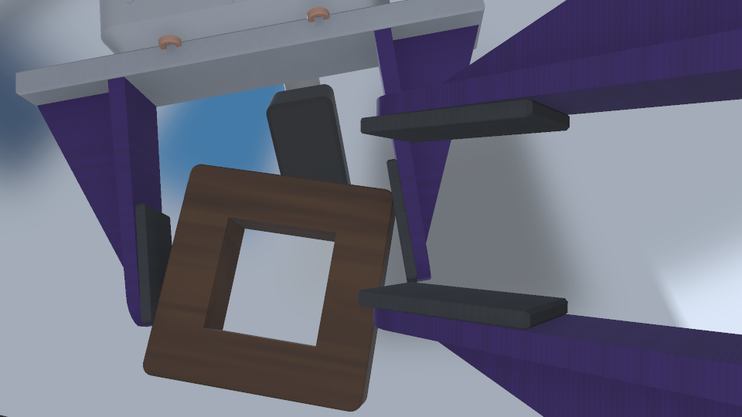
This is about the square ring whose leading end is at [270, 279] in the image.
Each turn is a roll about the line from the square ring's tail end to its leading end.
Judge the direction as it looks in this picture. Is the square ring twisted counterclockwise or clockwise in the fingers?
clockwise
